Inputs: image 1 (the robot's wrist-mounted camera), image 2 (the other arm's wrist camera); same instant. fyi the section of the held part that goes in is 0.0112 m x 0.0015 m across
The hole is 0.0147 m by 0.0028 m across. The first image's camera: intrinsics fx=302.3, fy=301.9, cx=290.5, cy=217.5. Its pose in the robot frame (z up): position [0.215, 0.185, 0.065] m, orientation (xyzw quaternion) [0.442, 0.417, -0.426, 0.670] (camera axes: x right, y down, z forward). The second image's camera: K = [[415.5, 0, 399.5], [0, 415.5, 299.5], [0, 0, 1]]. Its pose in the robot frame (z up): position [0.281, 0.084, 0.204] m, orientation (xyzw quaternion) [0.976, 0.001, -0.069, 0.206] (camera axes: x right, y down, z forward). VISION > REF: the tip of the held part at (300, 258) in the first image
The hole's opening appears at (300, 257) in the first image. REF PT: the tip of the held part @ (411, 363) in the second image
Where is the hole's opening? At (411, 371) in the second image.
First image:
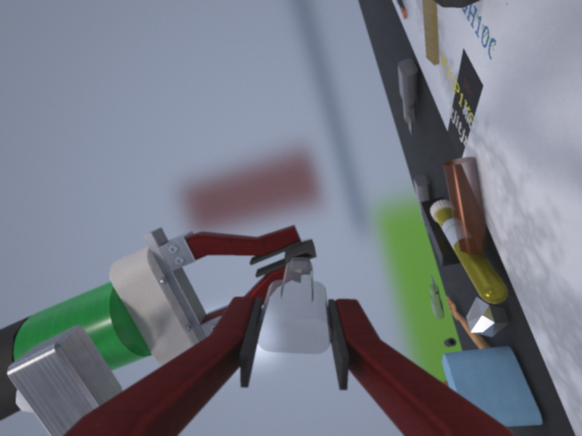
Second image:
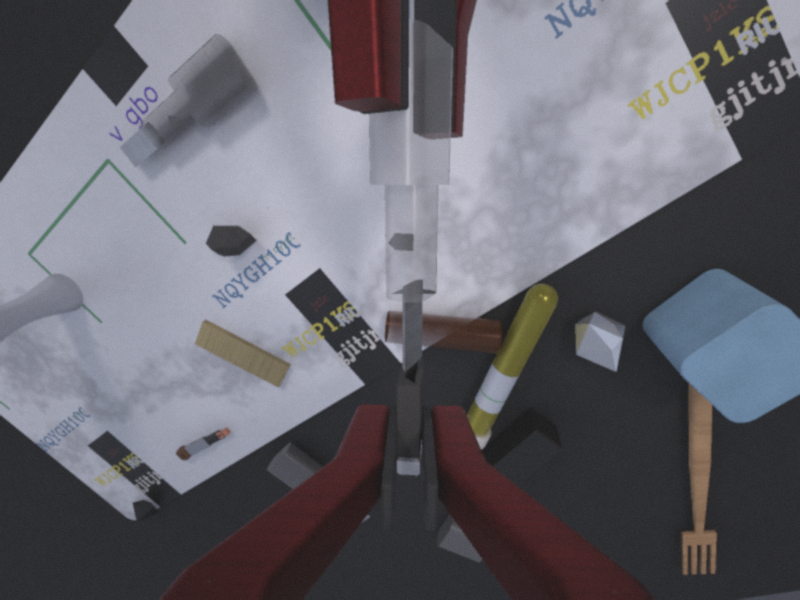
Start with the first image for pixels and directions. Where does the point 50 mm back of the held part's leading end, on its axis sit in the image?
(296, 299)

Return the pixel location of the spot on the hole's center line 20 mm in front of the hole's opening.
(300, 269)

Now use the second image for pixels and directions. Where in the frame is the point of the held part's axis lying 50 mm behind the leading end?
(412, 166)

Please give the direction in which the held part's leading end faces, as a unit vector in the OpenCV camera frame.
[0.00, 0.96, 0.26]

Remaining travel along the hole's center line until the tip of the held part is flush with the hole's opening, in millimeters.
2.1 mm

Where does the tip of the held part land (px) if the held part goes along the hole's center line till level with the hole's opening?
(411, 371)

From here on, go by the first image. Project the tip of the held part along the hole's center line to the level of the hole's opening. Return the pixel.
(300, 257)

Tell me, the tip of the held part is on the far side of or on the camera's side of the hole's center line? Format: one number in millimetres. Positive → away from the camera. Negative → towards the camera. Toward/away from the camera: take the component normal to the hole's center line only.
0.0

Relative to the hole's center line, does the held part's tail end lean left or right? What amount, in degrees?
Left, 2°

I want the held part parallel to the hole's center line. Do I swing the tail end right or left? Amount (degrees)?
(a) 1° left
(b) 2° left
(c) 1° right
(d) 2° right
d

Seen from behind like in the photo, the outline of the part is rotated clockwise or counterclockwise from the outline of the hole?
clockwise

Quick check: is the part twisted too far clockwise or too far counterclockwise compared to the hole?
clockwise

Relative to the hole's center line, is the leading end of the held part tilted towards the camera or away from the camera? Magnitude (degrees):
Towards, 1°

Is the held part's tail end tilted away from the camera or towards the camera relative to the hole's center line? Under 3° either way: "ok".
ok

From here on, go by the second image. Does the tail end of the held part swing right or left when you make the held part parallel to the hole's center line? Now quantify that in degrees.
0°
